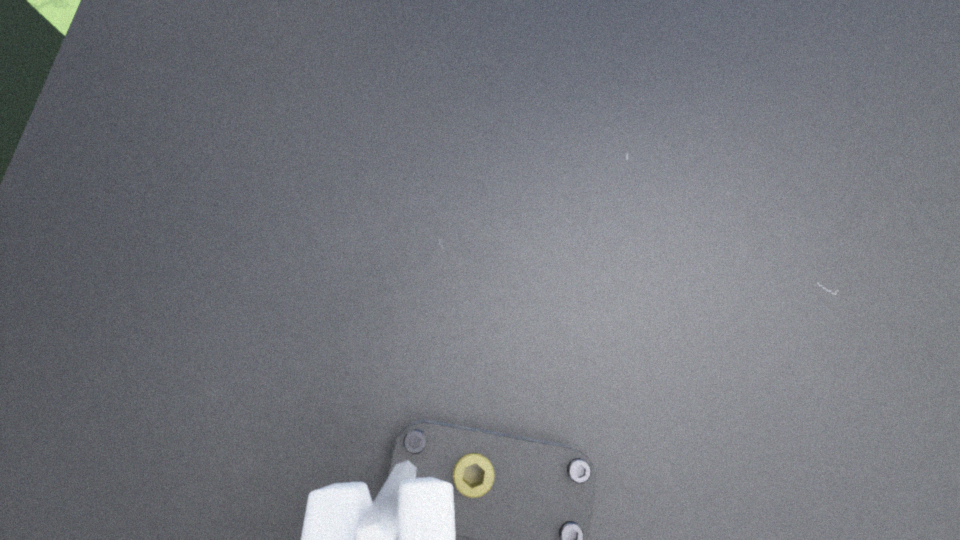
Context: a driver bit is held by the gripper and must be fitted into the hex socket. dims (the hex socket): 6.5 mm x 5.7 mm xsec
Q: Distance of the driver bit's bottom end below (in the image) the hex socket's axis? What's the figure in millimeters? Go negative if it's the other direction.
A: -3.8
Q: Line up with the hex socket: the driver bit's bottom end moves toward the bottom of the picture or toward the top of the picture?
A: Down
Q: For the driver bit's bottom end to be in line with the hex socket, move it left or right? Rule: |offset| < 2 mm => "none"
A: Right
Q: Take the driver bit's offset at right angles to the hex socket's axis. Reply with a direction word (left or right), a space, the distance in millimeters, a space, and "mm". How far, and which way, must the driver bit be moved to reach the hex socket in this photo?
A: right 17.1 mm
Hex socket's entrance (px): (473, 475)
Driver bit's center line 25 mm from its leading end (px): (395, 495)
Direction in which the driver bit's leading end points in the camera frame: [-0.07, 0.23, 0.97]
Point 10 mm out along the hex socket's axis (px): (476, 482)
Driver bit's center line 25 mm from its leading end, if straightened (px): (395, 495)
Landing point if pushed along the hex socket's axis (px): (410, 461)
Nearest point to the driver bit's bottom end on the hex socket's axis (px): (478, 489)
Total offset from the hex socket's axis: 17.5 mm
